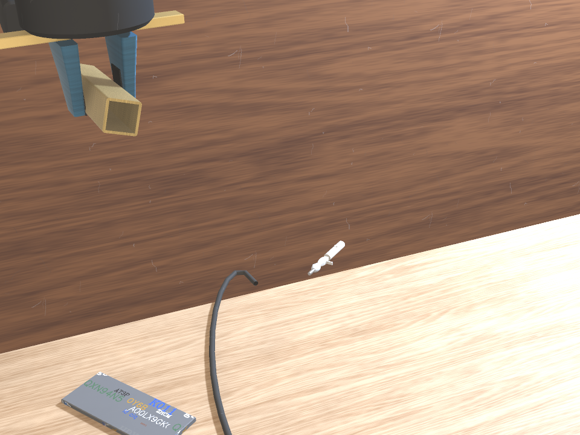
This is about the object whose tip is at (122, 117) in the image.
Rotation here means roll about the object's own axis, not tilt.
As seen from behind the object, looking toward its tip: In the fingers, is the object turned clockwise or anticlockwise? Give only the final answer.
Anticlockwise

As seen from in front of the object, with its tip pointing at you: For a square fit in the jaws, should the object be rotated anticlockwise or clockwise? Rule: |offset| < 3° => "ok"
Anticlockwise
